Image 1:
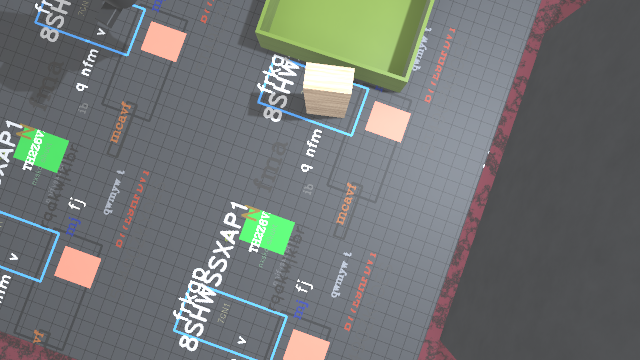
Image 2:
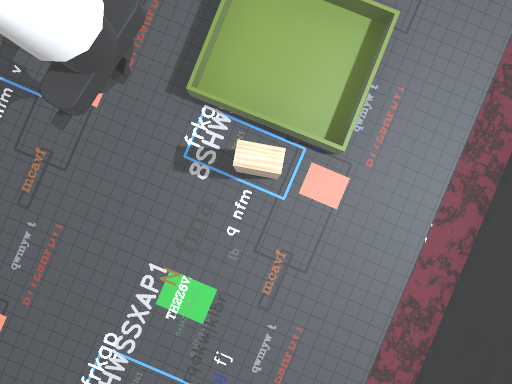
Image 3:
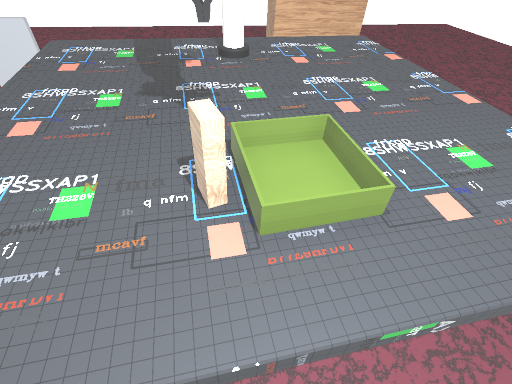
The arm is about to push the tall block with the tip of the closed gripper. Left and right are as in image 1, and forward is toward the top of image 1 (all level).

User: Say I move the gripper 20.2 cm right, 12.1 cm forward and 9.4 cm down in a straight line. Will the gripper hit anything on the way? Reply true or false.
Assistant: false
